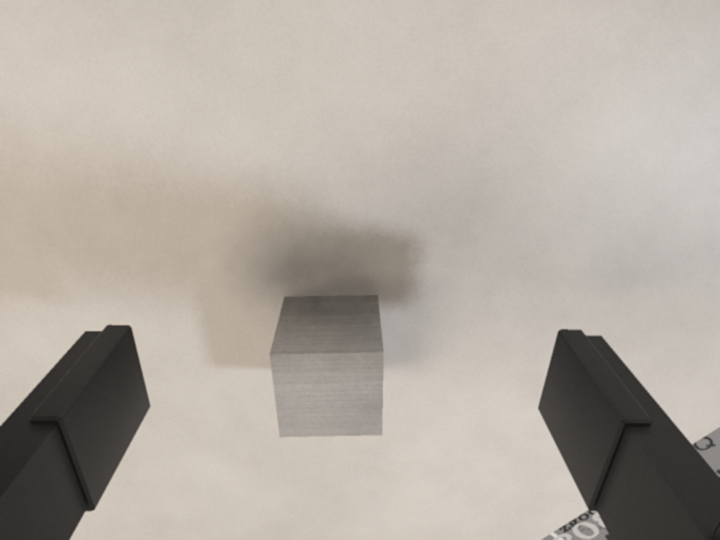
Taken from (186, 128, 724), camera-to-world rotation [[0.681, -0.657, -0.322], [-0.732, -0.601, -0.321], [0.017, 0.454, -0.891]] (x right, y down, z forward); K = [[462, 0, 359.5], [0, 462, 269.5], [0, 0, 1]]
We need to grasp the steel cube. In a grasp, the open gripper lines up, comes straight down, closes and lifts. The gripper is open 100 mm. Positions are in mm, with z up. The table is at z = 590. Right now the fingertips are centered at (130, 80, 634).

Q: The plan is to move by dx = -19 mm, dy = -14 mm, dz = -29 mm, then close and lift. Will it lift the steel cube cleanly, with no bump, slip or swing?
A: Yes.

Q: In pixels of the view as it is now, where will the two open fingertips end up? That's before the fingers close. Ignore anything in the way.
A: (184, 367) and (491, 369)

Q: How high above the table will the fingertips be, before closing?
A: 15 mm
